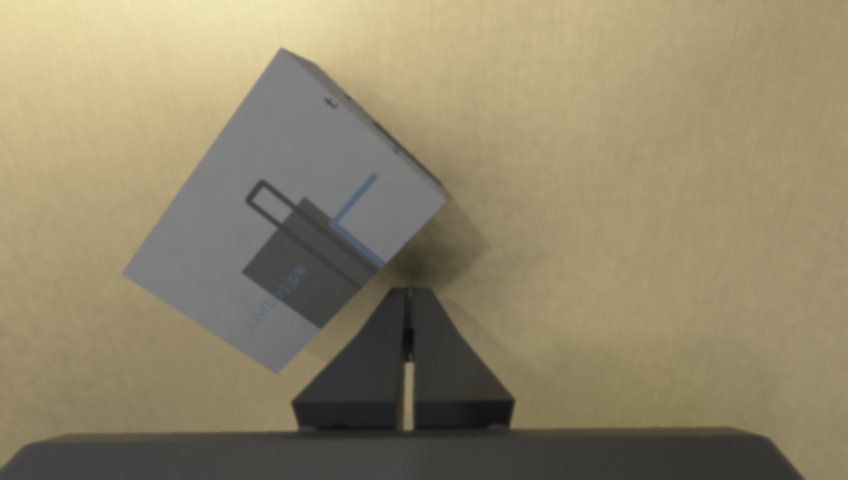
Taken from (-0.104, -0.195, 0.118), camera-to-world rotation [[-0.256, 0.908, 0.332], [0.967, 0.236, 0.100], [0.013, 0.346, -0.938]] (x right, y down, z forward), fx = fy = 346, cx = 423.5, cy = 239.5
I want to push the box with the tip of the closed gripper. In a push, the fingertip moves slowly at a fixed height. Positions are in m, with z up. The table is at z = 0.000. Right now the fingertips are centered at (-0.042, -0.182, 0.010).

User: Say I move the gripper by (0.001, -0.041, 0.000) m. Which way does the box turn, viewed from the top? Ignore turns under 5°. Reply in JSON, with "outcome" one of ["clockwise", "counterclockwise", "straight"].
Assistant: {"outcome": "clockwise"}
